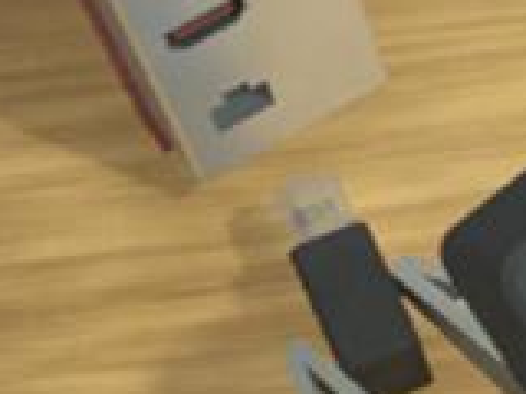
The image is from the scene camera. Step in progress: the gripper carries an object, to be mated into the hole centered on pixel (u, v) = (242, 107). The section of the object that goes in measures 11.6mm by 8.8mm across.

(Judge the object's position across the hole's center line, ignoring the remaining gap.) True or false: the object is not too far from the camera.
False
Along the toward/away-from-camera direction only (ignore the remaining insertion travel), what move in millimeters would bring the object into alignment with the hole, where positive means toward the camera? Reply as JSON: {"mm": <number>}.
{"mm": 8}
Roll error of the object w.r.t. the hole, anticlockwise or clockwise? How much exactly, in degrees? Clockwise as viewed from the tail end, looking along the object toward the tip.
0 degrees
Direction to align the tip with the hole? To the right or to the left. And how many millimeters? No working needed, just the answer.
Left, 1 mm
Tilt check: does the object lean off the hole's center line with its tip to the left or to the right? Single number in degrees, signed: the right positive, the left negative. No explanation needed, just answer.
9
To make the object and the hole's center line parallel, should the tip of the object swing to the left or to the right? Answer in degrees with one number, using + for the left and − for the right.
9
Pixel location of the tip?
(306, 191)
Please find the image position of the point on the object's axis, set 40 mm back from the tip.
(383, 363)
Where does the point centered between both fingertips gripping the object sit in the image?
(349, 313)
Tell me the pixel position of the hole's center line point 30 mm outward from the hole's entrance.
(324, 222)
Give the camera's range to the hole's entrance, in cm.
42.0 cm
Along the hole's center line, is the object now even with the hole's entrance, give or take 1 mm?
No
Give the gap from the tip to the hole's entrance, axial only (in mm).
17 mm
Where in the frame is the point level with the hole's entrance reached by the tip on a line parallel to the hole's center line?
(262, 129)
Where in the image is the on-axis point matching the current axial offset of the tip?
(287, 170)
